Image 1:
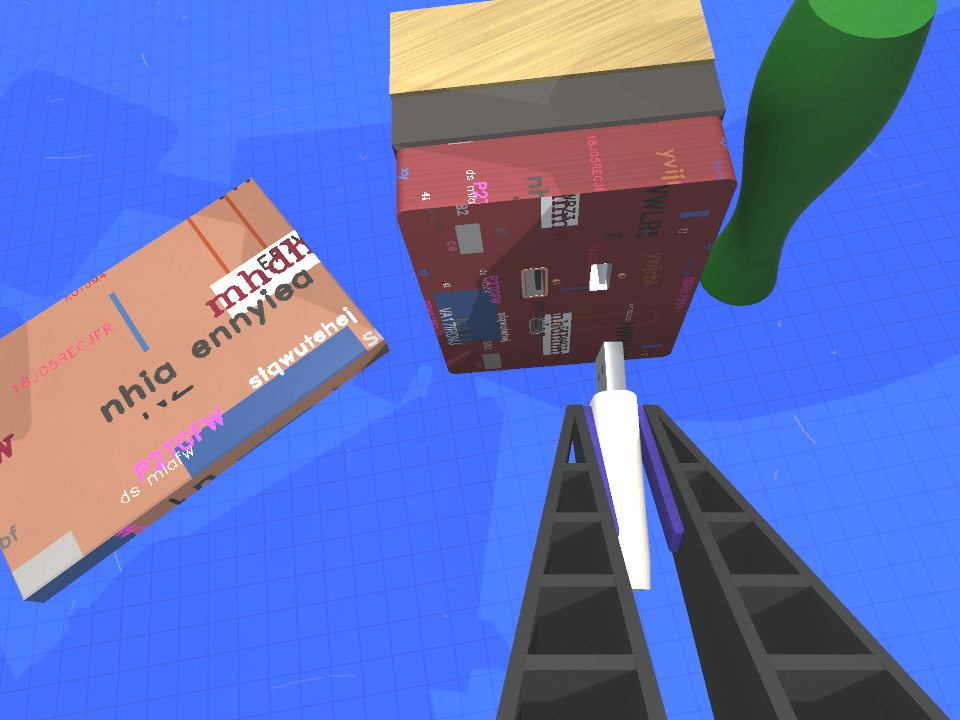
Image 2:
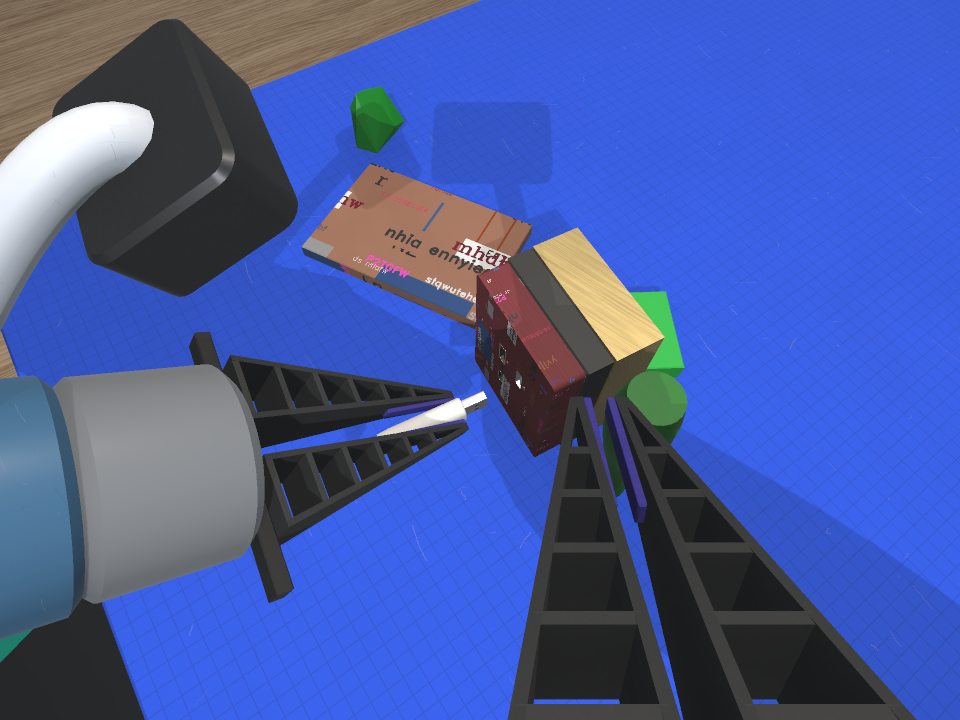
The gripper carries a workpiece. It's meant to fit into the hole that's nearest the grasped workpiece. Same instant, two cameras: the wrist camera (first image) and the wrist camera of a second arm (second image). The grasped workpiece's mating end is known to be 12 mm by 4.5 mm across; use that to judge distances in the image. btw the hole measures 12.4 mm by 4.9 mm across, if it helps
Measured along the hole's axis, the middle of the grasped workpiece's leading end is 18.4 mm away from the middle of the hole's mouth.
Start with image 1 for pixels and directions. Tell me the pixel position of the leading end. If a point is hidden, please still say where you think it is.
(608, 350)
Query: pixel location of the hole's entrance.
(600, 277)
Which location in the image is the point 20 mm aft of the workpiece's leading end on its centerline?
(614, 432)
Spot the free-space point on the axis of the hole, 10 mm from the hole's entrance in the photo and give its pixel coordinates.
(605, 313)
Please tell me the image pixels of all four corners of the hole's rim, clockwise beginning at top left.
(591, 264), (612, 262), (608, 289), (588, 290)
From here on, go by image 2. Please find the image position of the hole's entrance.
(518, 379)
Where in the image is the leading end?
(485, 398)
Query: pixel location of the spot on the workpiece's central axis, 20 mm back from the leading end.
(447, 415)
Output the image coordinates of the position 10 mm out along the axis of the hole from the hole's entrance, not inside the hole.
(500, 388)
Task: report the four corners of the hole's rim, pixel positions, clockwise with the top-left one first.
(516, 369), (522, 377), (520, 389), (515, 381)
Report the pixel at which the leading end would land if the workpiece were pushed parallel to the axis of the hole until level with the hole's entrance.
(518, 382)
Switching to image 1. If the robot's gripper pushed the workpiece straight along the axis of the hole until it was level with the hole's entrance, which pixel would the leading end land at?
(599, 283)
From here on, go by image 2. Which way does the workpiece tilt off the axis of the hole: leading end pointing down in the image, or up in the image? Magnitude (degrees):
1.8° down
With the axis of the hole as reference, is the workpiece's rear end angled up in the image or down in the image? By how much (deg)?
1.8° up
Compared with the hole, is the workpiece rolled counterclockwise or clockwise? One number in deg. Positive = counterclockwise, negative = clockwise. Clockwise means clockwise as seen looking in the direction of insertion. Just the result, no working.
-5.1
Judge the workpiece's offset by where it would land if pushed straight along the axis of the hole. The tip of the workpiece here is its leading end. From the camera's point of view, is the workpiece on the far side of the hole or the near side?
The far side
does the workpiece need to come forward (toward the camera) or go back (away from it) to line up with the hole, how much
forward, 2.8 mm
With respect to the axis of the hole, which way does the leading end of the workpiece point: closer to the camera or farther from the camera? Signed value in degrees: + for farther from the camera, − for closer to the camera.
-4.2
